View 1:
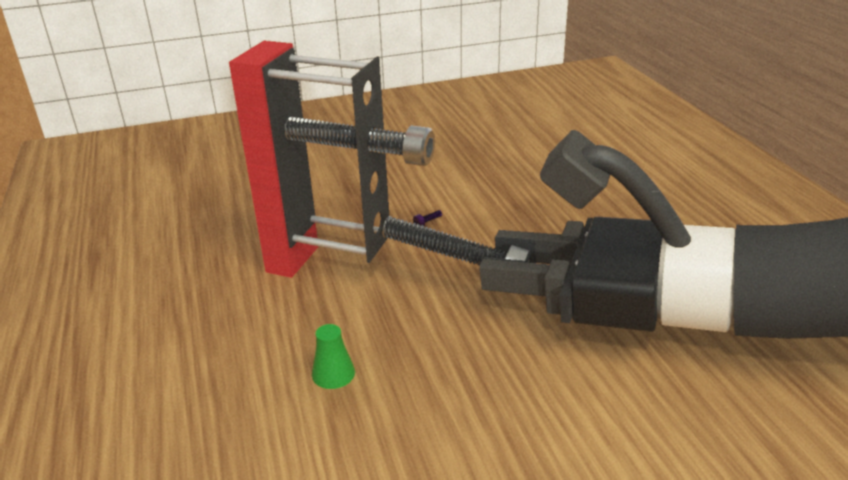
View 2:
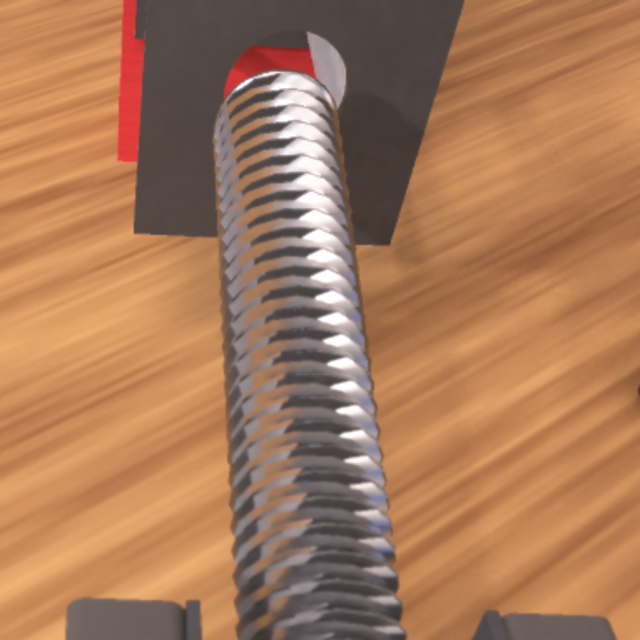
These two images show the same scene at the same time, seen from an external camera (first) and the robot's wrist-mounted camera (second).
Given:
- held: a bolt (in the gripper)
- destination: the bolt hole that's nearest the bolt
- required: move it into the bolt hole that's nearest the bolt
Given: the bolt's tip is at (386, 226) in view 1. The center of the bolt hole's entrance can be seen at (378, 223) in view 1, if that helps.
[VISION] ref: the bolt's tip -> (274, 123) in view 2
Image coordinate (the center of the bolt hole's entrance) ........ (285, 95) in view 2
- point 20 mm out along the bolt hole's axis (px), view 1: (404, 227)
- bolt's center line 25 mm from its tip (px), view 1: (419, 236)
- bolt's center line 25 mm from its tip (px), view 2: (287, 264)
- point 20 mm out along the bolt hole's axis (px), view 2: (300, 180)
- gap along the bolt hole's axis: 6.9 mm
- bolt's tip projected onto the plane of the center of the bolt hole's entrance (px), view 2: (270, 95)
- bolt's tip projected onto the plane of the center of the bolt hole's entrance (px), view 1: (377, 224)
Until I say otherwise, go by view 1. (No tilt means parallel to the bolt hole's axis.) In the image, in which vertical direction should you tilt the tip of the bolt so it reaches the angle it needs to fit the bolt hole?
Down
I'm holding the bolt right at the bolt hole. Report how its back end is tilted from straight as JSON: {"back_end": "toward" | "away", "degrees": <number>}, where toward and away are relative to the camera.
{"back_end": "away", "degrees": 5}
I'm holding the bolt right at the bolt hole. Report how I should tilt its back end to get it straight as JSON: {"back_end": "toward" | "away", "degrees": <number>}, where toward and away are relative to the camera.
{"back_end": "toward", "degrees": 5}
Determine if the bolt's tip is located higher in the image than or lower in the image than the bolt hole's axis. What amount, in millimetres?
1.2 mm lower
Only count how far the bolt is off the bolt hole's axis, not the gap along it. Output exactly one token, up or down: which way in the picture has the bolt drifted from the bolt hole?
down
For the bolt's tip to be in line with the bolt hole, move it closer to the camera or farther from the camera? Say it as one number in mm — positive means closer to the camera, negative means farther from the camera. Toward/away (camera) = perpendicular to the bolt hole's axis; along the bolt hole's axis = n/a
-1.6
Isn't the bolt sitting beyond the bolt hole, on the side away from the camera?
No
